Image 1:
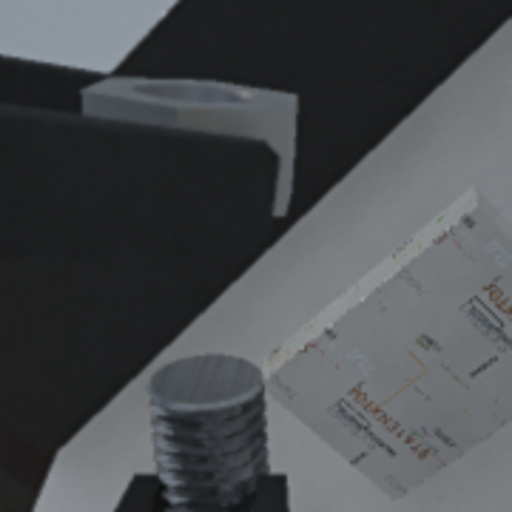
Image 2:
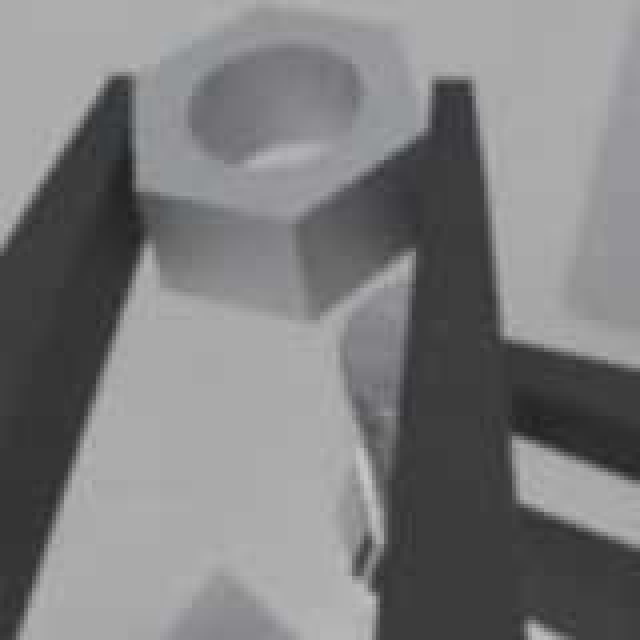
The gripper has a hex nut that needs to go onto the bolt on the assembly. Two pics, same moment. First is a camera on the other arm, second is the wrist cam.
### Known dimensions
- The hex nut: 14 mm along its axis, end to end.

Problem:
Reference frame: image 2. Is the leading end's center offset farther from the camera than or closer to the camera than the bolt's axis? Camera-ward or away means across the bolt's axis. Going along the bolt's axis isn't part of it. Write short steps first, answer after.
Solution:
Image 2: leading end at x=294, y=203, bolt at x=411, y=340
Image 1: leading end at x=193, y=195, bolt at x=205, y=378
Let g be the gap along the axis, d the offset away from image 2's camera, and s the offset to the right in image 2
s ≈ -10.0 mm
In image 2 it looks 13.8 mm out along the axis: 0.51 g + 0.86 d + 0.06 s = 13.8
In image 1 it looks 24.6 mm out along the axis: 0.89 g + 0.14 d - 0.43 s = 24.6
Solving: g = 22.3 mm, d = 3.5 mm
=> Farther
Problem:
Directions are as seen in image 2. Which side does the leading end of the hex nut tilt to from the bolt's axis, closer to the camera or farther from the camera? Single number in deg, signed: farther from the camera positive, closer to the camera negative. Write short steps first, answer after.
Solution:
If it were straight, the hex nut would be seen about 36° from end-on
It's seen about 43° from end-on
Its tail end leans 43 - 36 = 7° farther from the camera, so its leading end points closer to the camera
=> -7
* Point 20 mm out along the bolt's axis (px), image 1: x=194, y=236
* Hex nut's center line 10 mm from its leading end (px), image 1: x=195, y=120
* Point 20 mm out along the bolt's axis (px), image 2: x=402, y=230
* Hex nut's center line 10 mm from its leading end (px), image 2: x=280, y=130
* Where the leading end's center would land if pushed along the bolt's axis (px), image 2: x=315, y=326
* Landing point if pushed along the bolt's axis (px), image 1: x=205, y=344
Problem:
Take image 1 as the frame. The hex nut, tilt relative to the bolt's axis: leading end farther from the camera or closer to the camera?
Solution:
Closer
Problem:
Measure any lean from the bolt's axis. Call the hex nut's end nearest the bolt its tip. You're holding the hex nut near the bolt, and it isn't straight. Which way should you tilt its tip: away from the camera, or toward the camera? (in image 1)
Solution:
away
